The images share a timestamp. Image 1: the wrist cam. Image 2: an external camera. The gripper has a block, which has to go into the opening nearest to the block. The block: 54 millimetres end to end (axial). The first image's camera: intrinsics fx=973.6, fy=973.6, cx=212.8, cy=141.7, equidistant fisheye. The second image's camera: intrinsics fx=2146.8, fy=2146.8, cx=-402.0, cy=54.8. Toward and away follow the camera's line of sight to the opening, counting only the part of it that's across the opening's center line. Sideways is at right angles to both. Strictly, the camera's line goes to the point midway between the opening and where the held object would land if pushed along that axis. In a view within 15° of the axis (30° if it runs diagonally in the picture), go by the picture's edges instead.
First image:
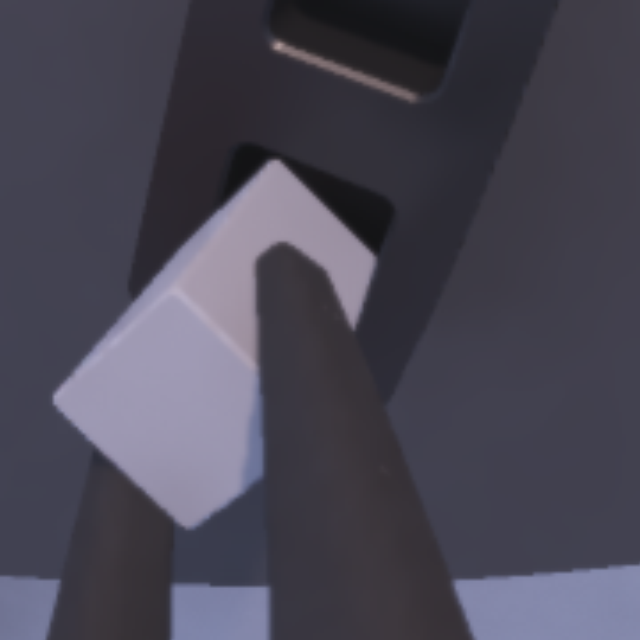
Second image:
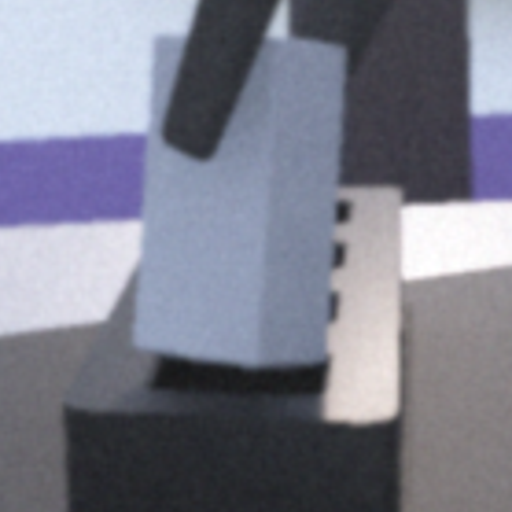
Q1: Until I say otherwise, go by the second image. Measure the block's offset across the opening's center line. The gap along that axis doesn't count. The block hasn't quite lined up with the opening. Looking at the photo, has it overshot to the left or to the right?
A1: It has overshot to the left.

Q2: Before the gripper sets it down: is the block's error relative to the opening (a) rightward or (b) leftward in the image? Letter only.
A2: b

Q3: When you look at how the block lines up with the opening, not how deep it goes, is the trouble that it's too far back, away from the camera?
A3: No

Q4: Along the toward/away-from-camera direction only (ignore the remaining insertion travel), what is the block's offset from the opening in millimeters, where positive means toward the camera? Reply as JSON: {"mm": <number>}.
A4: {"mm": 1}

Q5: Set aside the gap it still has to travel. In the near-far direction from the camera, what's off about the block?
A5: It's too near the camera.

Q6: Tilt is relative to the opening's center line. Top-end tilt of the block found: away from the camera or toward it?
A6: The top end is tilted 10° away from the camera.

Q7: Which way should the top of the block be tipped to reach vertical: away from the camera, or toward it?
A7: toward

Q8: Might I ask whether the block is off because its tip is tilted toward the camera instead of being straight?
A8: Yes

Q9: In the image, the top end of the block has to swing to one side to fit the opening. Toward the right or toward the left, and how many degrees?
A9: Toward the left, 5°

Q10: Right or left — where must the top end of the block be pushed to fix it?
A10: It must be pushed to the left.

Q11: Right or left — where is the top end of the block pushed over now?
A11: It is pushed over to the right.
